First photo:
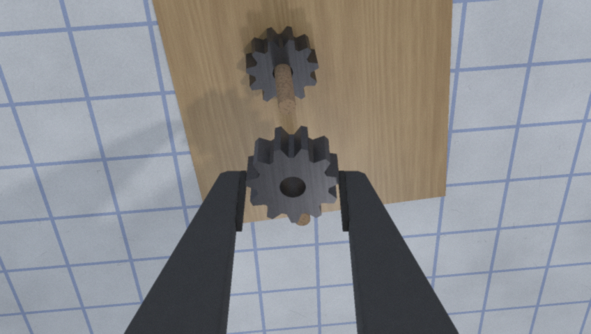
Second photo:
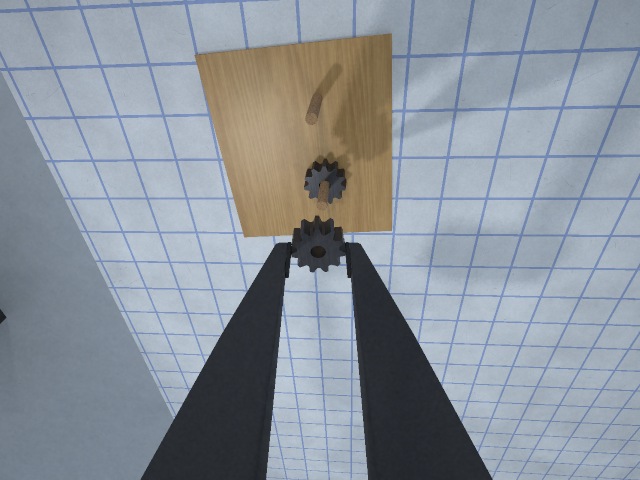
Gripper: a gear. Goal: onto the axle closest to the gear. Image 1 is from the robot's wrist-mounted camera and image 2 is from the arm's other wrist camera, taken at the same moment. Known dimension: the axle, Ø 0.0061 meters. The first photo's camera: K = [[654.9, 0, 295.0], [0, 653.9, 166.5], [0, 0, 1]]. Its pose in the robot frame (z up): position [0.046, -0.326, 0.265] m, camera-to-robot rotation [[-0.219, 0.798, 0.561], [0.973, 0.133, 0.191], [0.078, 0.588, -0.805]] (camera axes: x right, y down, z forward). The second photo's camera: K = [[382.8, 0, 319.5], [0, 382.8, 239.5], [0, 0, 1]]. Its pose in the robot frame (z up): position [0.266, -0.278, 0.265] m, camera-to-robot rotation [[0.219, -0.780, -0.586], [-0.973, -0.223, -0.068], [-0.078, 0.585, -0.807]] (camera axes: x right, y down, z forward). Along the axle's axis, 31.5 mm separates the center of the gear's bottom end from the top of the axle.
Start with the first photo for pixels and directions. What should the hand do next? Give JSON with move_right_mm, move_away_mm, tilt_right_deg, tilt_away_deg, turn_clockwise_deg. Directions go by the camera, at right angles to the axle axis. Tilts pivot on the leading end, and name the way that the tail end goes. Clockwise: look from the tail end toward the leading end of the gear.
{"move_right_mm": 0.5, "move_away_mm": -0.2, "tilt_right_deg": 4, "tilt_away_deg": 1, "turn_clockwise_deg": 0}
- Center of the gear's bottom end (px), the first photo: (292, 162)
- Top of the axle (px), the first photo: (287, 107)
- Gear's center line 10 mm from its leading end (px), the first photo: (292, 183)
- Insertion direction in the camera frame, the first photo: [-0.08, -0.59, 0.81]
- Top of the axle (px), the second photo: (321, 206)
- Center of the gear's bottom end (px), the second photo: (318, 237)
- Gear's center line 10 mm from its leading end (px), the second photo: (318, 249)
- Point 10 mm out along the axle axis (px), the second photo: (320, 215)
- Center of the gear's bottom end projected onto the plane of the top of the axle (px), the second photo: (322, 205)
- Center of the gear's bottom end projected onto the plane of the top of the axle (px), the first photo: (285, 107)
